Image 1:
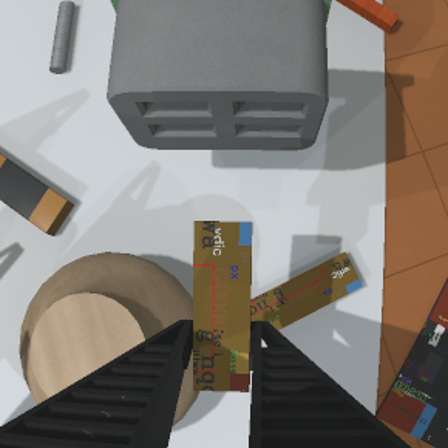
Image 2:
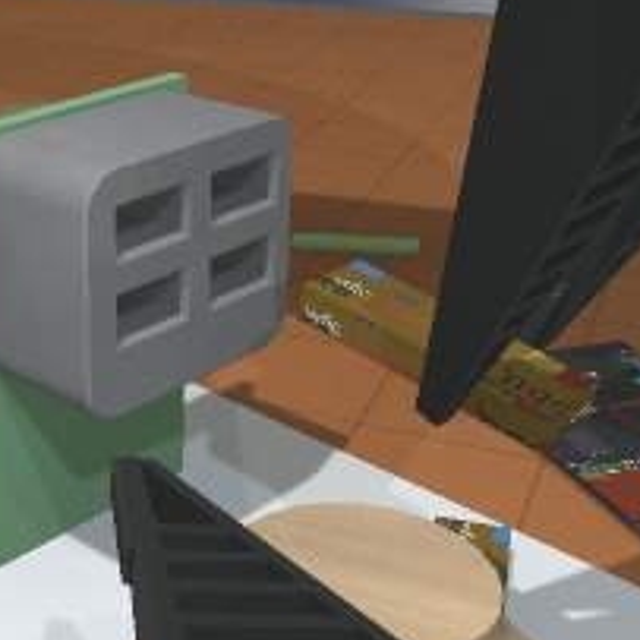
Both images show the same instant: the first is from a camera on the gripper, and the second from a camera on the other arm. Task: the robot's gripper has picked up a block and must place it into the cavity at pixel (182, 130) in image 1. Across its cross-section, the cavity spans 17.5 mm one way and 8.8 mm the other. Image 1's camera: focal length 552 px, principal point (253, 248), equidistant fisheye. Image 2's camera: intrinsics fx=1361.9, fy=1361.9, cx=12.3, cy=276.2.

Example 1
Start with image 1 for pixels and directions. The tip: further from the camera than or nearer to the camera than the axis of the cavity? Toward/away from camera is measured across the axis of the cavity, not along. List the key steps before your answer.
Image 1: tip at (223, 221), cavity at (182, 130)
Image 2: tip at (327, 288), cavity at (154, 307)
Let g be the gap along the axis, d the offset away from image 1's camera, and s the offset to the right in image 1
s ≈ 12.7 mm
In image 1 it looks 24.2 mm out along the axis: 0.94 g + 0.33 d - 0.01 s = 24.2
In image 2 it looks -14.1 mm across the axis (down is positive): 0.91 d - 0.42 s = -14.1
Solving: g = 29.3 mm, d = -9.6 mm
=> Nearer
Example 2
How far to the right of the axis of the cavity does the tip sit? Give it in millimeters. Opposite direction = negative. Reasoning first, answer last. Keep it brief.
Tip at (223, 221), cavity at (182, 130)
Gap along the axis ≈ 29.2 mm
Pushed straight in, it lands at (226, 120)
Its miss has a component of 43.4 px to the right
Scale that way ≈ 3.42 px/mm
Offset = 43.4 / 3.42 = 12.7 mm
=> 12.7
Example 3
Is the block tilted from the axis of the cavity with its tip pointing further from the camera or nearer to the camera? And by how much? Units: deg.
10° nearer
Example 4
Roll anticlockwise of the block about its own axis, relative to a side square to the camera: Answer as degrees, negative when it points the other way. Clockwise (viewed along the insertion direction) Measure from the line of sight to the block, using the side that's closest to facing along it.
4
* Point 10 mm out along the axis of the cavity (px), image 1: (181, 162)
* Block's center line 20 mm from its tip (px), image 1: (222, 294)
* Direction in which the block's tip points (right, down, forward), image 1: [0.02, -1.00, -0.05]
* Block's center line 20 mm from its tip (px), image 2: (422, 339)
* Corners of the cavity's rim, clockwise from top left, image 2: (121, 299), (185, 273), (185, 315), (121, 342)
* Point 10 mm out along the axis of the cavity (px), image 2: (193, 322)
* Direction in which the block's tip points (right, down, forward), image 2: [-0.65, -0.42, 0.63]
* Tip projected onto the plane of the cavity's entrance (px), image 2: (203, 247)
